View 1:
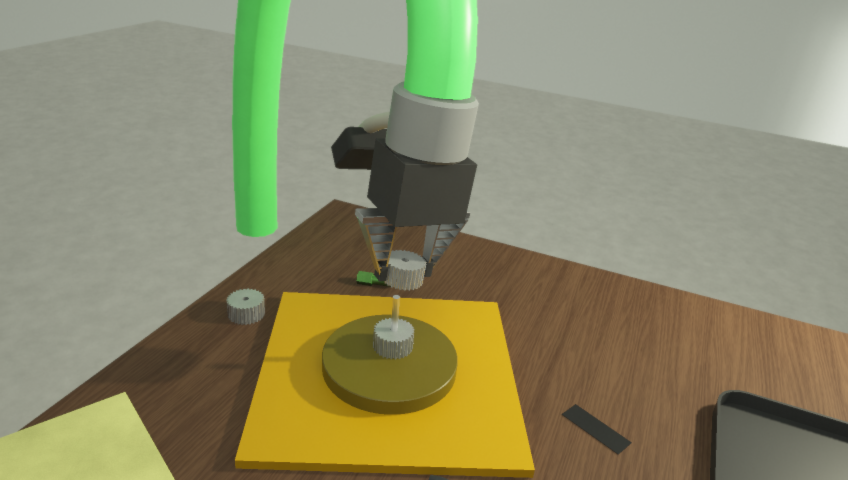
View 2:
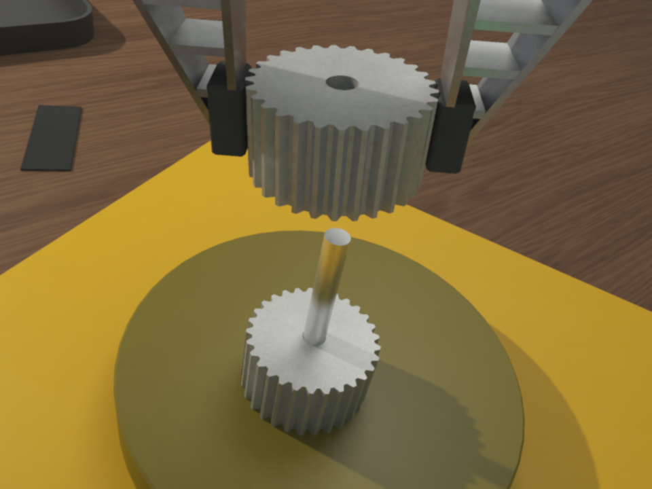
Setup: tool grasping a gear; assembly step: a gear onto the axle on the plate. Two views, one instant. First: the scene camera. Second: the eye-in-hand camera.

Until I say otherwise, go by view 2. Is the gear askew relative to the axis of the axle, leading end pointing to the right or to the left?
Right
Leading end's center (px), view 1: (401, 279)
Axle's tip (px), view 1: (396, 296)
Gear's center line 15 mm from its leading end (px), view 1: (404, 264)
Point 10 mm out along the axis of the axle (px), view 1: (397, 287)
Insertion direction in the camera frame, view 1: [-0.08, 0.87, 0.48]
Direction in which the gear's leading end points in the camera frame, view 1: [-0.17, 0.89, 0.43]
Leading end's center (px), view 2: (335, 167)
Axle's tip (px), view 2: (337, 236)
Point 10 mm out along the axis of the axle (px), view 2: (345, 201)
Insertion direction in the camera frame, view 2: [-0.16, 0.75, 0.64]
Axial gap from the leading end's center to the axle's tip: 17.7 mm
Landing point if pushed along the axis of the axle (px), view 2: (321, 232)
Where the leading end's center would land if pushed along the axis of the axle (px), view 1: (400, 296)

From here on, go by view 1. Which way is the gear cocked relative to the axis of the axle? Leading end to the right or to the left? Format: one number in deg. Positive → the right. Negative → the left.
-6

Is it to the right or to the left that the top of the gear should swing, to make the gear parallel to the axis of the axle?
Left
